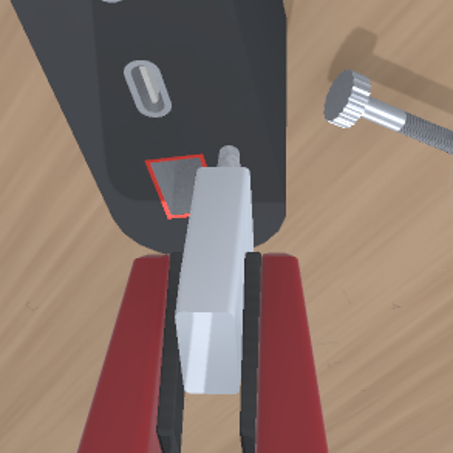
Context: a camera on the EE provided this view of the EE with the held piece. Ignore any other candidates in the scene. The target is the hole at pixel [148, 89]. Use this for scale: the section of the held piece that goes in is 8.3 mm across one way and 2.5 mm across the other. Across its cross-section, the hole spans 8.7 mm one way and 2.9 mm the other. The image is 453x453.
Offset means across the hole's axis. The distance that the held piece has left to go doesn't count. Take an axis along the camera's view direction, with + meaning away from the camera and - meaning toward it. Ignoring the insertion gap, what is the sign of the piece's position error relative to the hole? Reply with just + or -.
+

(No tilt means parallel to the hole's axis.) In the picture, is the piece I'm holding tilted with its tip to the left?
No

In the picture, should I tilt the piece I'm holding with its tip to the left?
Yes

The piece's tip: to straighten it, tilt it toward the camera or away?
Toward, by 12°.

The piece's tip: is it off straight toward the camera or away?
Away, by 12°.

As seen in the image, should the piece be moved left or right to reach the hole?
Left

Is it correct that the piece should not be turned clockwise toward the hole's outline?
Yes

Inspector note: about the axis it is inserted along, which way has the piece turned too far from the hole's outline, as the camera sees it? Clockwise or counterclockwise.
clockwise

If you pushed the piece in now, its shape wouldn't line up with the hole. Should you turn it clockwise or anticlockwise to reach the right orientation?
Turn it anticlockwise.
